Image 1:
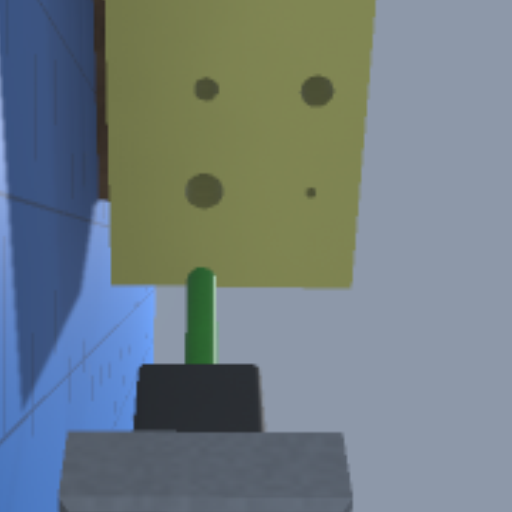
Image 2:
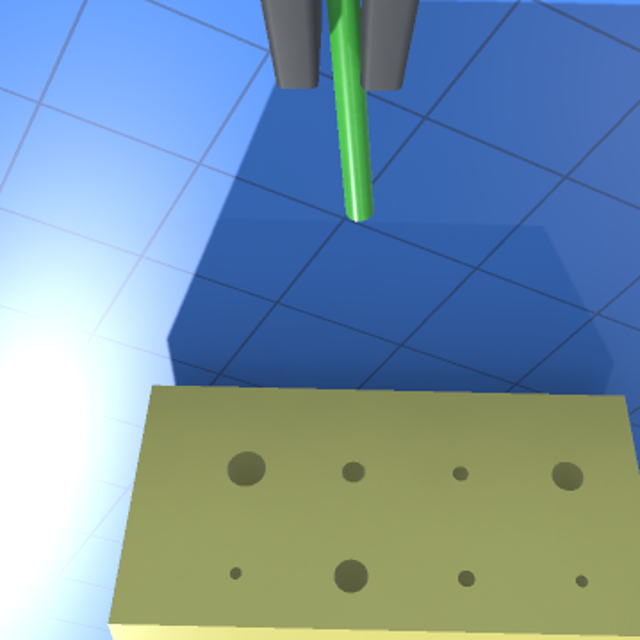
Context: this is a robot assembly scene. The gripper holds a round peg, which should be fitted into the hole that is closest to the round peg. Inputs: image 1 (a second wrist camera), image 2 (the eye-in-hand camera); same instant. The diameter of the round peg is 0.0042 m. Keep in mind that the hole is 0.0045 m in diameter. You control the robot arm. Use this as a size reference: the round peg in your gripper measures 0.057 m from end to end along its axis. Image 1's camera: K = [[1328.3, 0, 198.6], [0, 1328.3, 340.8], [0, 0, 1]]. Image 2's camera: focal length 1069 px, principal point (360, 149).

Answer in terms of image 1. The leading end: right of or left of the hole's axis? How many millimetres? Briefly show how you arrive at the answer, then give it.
Leading end at (201, 279), hole at (205, 89)
Gap along the axis ≈ 74.4 mm
Pushed straight in, it lands at (201, 89)
Its miss has a component of 4.5 px left
Scale that way ≈ 5.29 px/mm
Offset = 4.5 / 5.29 = 0.9 mm
Answer: Left, 0.9 mm
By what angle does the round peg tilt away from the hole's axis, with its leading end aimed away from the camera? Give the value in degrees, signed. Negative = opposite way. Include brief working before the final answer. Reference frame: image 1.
If it were straight, the round peg would be seen about 29° from end-on
It's seen about 33° from end-on
Its rear end leans 33 - 29 = 4° farther from the camera, so its leading end points closer to the camera
Answer: -4
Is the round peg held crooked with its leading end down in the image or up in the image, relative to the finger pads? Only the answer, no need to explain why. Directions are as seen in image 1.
Up
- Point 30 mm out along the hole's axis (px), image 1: (206, 153)
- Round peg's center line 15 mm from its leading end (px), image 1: (201, 341)
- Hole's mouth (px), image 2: (353, 471)
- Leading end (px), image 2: (359, 211)
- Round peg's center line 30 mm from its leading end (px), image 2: (347, 53)
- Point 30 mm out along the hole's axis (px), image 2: (355, 384)
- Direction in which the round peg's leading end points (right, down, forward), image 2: [0.05, 0.72, 0.69]
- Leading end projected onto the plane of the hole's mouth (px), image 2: (354, 467)
